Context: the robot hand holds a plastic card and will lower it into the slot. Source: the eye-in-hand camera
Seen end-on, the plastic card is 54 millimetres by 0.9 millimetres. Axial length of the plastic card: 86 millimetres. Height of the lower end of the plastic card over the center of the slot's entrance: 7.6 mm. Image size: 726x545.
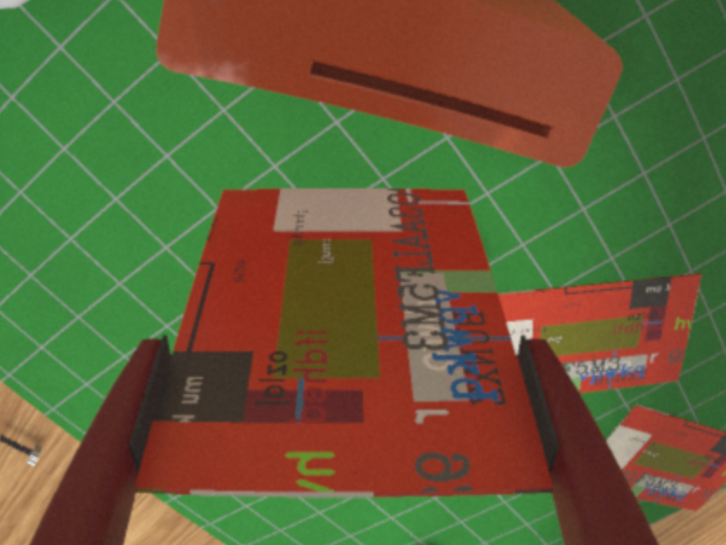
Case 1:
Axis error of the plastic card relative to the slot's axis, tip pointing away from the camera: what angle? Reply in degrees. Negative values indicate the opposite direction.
1.5

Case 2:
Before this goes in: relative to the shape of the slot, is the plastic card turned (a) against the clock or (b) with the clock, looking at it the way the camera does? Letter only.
a

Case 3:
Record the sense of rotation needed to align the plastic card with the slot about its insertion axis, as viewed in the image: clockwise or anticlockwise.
clockwise

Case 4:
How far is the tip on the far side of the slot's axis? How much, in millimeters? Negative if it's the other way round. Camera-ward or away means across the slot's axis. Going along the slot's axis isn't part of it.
14.8

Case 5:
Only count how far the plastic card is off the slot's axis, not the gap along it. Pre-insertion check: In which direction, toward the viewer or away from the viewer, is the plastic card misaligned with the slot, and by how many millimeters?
Away from the viewer, 14.8 mm

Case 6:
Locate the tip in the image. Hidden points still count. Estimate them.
(343, 189)

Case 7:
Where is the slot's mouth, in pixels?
(435, 99)

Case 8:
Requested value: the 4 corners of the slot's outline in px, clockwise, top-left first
(312, 62), (552, 127), (547, 139), (309, 74)

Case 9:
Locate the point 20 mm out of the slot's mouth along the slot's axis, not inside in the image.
(448, 134)

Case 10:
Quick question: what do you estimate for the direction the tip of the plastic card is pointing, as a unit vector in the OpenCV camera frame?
[0.00, -0.61, 0.79]

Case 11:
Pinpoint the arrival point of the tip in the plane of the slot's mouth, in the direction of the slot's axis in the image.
(343, 174)
